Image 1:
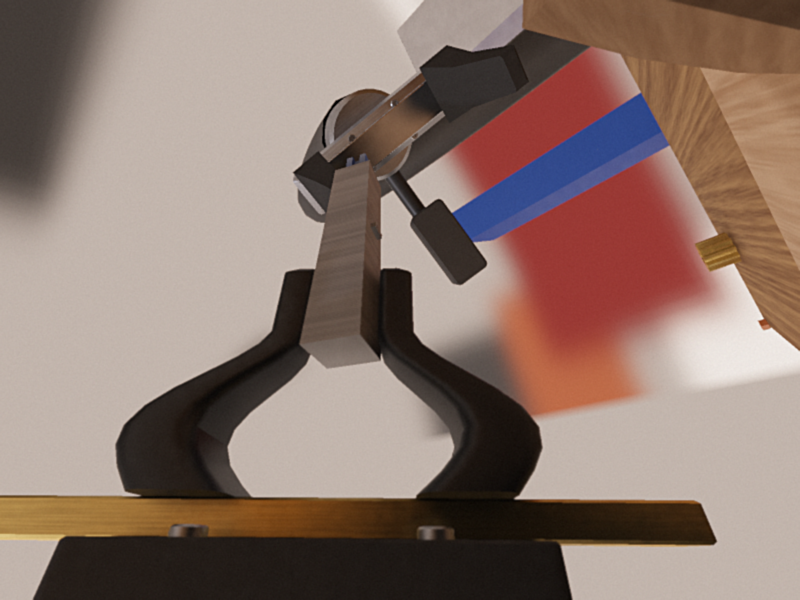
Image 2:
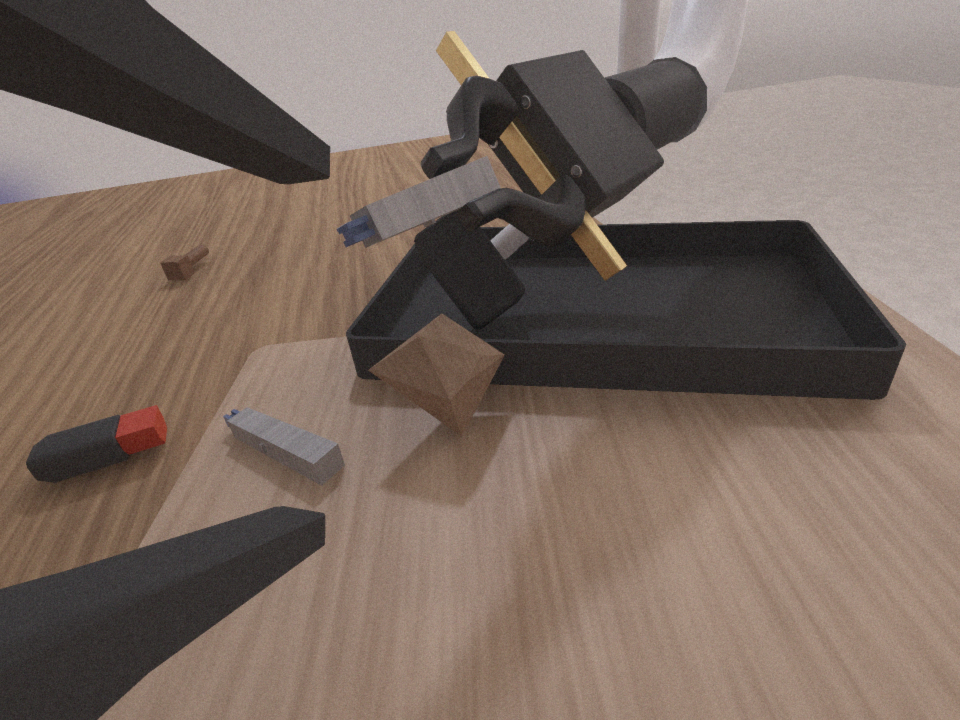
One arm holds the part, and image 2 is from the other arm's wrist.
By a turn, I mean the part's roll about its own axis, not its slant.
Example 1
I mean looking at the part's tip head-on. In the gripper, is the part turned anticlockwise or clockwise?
clockwise
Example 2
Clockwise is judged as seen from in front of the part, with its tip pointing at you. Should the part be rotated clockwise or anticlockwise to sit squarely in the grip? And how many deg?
17° anticlockwise
